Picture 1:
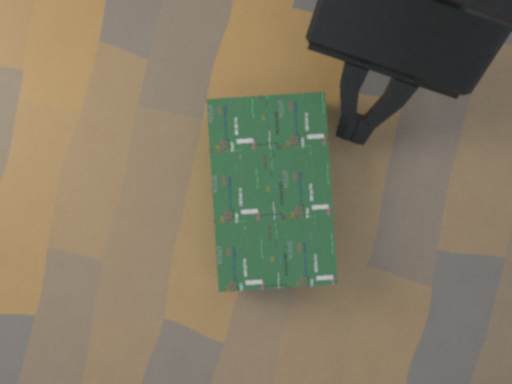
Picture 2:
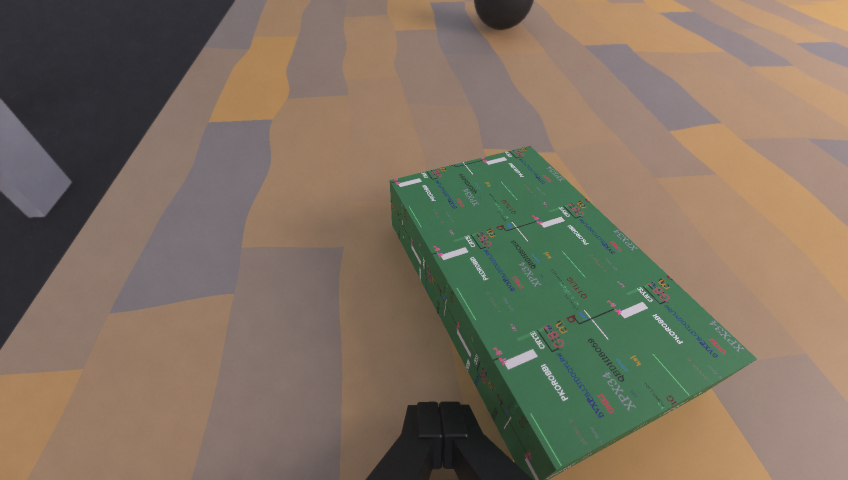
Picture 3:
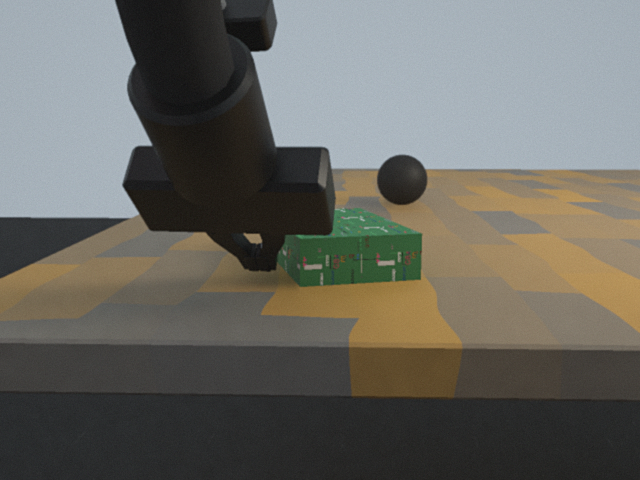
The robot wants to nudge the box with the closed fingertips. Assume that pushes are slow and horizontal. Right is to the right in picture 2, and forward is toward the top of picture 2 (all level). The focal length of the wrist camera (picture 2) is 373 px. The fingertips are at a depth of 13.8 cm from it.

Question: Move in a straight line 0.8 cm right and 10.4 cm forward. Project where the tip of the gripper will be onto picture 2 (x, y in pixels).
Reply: (448, 219)

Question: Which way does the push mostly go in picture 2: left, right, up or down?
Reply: up

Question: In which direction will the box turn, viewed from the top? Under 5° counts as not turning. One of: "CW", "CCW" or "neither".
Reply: CW

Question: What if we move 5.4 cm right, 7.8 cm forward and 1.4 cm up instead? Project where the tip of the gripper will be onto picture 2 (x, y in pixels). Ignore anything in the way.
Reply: (547, 237)

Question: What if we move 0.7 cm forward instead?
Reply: (438, 397)

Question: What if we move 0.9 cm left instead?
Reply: (413, 416)

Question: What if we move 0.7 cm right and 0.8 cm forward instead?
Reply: (455, 394)

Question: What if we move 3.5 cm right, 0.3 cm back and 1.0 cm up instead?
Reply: (542, 418)
